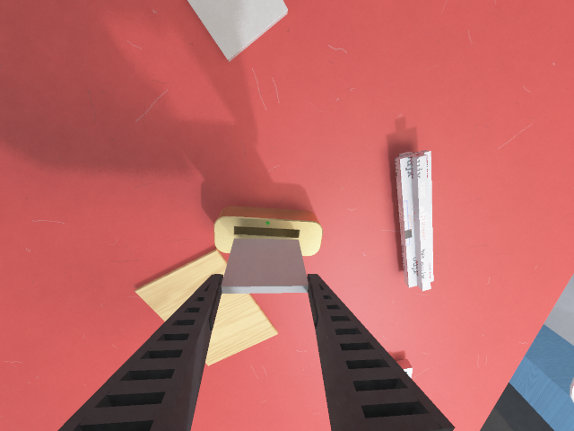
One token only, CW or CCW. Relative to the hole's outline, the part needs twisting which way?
CW

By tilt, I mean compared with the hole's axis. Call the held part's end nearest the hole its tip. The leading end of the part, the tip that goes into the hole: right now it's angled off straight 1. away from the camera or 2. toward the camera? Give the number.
2

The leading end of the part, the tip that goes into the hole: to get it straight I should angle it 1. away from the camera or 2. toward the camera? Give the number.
1

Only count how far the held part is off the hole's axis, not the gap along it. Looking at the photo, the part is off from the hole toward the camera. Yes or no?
No

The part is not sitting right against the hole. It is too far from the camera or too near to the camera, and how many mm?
Too far from the camera, by 4 mm.
